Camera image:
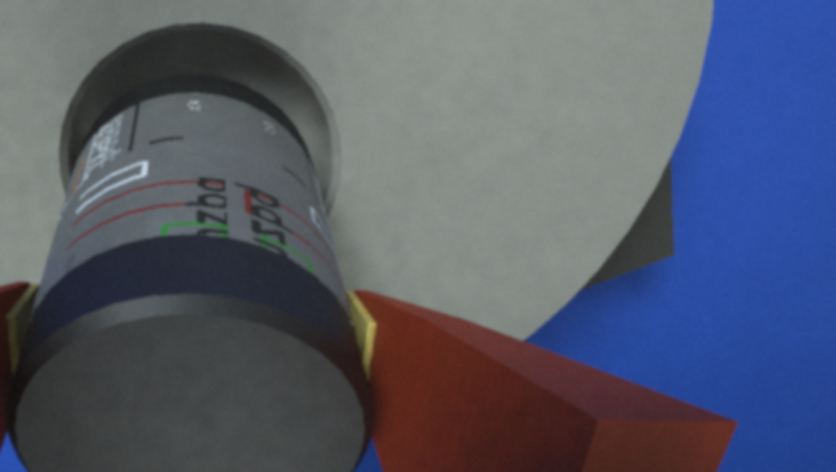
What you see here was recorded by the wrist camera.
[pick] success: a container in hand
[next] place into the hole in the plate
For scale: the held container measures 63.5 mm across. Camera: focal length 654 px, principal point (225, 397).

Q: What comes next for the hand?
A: It's lined up and straight, so guide it straight in.
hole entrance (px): (201, 177)
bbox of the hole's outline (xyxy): [66, 33, 334, 284]
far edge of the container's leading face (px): (195, 286)
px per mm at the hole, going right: 3.7
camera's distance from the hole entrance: 18.8 cm
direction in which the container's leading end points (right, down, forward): [-0.02, -0.72, 0.70]
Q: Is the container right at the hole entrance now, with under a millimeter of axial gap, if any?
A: no
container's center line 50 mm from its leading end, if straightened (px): (193, 313)
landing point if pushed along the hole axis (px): (196, 184)
